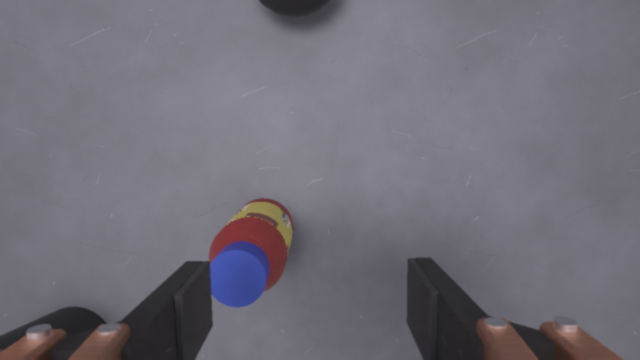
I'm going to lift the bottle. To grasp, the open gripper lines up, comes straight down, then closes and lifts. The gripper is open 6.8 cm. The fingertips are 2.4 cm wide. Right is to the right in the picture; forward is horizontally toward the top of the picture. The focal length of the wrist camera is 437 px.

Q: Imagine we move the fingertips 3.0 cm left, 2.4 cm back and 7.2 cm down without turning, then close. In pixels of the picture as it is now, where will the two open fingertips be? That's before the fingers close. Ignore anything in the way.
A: (189, 284) and (320, 282)

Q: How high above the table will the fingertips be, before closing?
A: 8.4 cm

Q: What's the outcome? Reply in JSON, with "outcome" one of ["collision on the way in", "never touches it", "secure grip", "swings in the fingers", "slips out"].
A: {"outcome": "secure grip"}

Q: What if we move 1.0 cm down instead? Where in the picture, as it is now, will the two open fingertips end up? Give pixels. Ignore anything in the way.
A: (218, 283) and (401, 280)

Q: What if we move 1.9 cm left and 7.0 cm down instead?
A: (207, 241) and (341, 239)

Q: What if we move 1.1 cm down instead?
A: (218, 282) and (400, 279)
